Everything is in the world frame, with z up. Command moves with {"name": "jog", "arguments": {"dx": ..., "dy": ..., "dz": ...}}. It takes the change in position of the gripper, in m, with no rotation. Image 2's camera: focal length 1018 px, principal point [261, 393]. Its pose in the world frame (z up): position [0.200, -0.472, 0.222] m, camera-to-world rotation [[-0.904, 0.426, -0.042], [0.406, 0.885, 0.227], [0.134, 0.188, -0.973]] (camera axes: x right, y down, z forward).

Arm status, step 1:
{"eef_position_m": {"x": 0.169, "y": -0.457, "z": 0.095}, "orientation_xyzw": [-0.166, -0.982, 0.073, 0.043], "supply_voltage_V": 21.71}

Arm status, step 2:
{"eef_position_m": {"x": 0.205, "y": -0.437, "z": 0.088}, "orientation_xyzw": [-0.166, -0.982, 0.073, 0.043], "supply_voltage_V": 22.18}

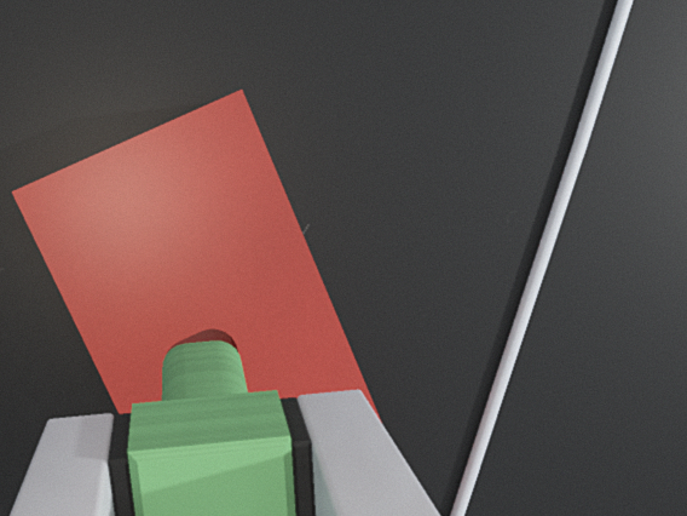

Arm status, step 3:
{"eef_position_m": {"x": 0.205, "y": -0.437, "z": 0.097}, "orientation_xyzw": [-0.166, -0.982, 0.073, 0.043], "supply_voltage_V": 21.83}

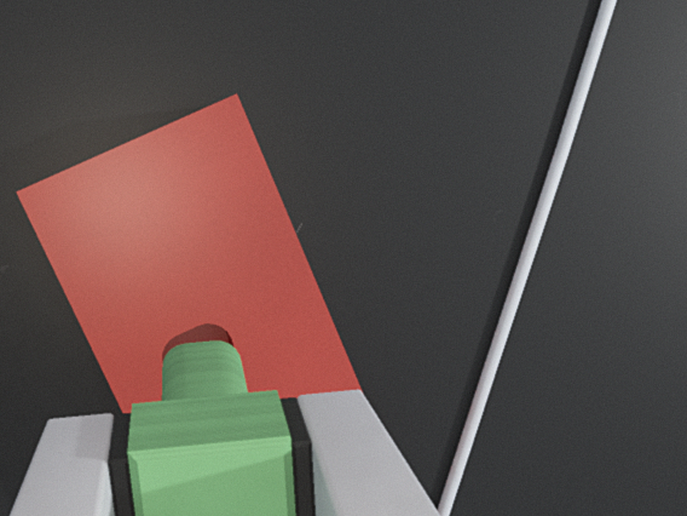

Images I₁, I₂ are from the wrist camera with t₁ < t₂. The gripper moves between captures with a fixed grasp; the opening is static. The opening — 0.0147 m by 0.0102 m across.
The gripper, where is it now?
{"x": 0.205, "y": -0.437, "z": 0.097}
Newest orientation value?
[-0.166, -0.982, 0.073, 0.043]
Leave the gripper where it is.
{"name": "jog", "arguments": {"dx": 0.000, "dy": 0.000, "dz": 0.000}}
